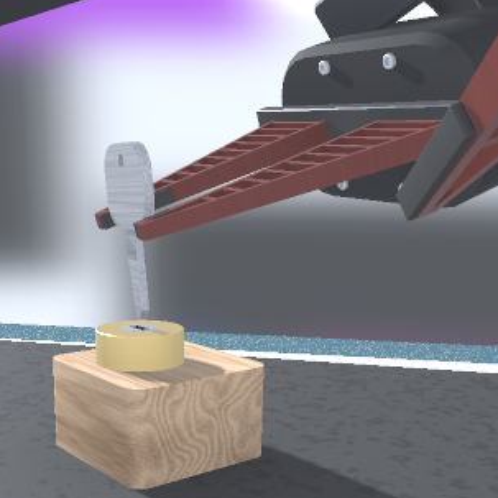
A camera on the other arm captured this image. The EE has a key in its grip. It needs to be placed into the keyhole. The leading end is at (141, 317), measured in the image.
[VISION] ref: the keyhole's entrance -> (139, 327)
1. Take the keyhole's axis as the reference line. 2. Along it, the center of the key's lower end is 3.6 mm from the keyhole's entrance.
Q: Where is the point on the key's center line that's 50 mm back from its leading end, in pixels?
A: (126, 162)
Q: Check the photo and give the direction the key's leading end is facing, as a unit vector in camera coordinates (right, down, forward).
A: [0.08, 0.96, 0.28]
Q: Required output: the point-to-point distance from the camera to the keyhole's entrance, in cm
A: 25.5 cm
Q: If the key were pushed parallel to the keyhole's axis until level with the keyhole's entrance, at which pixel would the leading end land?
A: (141, 328)
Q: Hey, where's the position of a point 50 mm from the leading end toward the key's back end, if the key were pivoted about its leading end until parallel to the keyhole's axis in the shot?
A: (139, 162)
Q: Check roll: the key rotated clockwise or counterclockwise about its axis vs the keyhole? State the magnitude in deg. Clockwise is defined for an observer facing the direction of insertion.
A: Can't tell exactly from this view: probably between 23° clockwise and 13° counterclockwise. A closer look or another angle would help.
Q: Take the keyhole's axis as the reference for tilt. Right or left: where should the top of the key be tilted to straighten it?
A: right
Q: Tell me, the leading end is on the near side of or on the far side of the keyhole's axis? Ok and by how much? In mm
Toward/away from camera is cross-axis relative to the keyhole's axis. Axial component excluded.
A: Hard to tell from this view: somewhere between 5.0 mm to the near side and 8.0 mm to the far side. I'd look again from closer, or from another side.
